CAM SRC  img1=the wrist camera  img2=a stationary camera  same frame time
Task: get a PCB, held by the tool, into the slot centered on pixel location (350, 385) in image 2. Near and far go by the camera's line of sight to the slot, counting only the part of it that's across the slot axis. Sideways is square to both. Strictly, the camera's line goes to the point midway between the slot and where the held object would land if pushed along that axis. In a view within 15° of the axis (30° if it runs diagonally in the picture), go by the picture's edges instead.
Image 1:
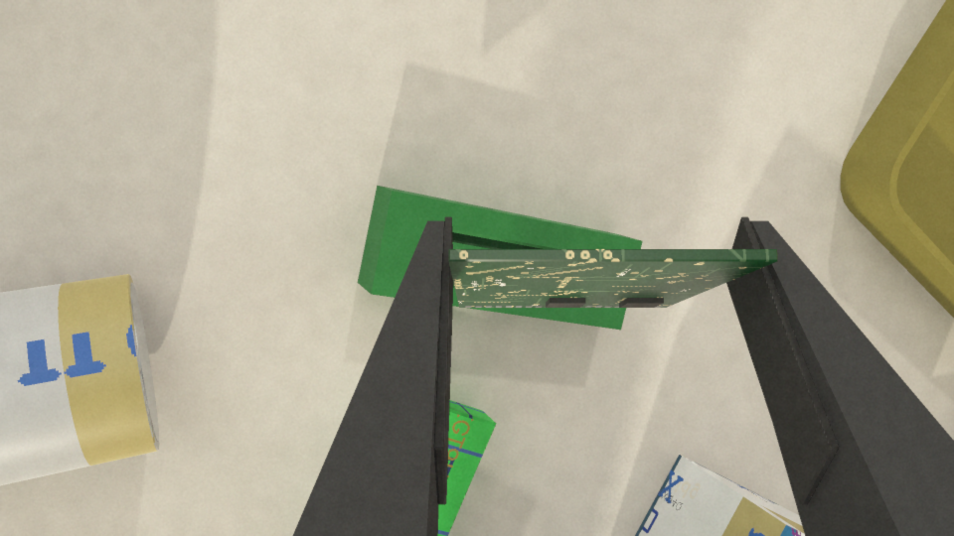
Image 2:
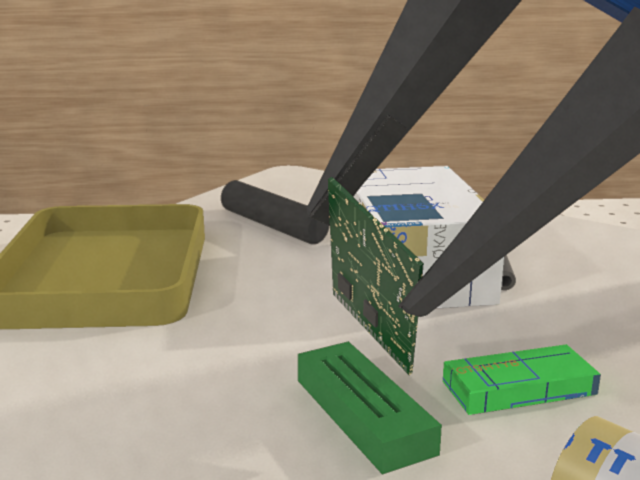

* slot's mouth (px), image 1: [530, 251]
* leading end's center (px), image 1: [562, 303]
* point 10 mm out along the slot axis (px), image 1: [550, 259]
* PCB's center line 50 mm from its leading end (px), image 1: [600, 267]
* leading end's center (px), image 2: [371, 332]
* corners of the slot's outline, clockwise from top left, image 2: [321, 358], [326, 357], [384, 415], [379, 416]
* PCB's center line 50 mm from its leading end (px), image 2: [373, 241]
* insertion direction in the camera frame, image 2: [0.00, 0.93, 0.36]
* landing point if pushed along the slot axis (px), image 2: [369, 380]
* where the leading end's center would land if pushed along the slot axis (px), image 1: [522, 284]
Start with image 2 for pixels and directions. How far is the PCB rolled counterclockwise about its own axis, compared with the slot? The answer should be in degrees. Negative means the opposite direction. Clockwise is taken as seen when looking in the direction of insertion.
+9.3
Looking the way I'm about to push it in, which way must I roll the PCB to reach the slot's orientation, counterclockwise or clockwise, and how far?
Clockwise, 9.3°.
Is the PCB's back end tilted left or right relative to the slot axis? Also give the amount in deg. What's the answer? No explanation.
left, 0.5 degrees
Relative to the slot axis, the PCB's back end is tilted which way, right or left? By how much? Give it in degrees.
left, 0.5 degrees
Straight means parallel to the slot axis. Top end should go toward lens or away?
away
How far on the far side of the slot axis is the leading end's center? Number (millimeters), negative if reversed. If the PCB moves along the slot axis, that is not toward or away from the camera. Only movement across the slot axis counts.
+3.8
